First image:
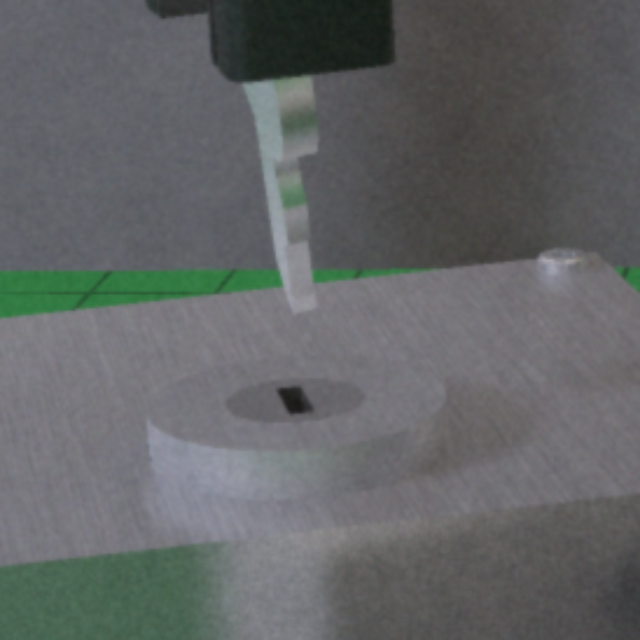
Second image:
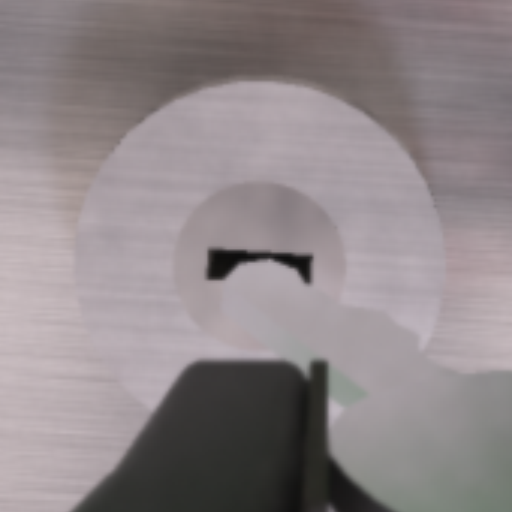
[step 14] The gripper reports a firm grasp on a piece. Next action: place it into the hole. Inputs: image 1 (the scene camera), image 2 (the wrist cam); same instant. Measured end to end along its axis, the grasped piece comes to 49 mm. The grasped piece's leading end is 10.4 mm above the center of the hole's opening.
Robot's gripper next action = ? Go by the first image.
Tilt the piece's rear end 2.7° to the right and 30.1° further from the camera, pivoting on its leading end. Twist it 3.8° clockwise, as seen from its rear end. Shift the piece 1.4 mm to the left. Then guide it straight in.
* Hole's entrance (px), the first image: (295, 400)
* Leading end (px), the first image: (301, 302)
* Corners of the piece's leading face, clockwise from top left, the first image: (286, 297), (309, 291), (316, 308), (293, 314)
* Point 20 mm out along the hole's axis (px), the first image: (281, 214)
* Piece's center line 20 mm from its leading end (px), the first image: (281, 163)
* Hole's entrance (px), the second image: (259, 267)
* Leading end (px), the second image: (254, 276)
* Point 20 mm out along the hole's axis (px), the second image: (249, 322)
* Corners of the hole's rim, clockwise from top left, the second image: (208, 248), (312, 254), (310, 286), (206, 279)
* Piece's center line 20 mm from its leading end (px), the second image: (383, 370)
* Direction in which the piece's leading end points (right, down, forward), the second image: [-0.48, -0.33, 0.82]
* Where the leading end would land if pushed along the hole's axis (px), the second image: (259, 250)
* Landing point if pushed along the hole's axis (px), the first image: (308, 398)
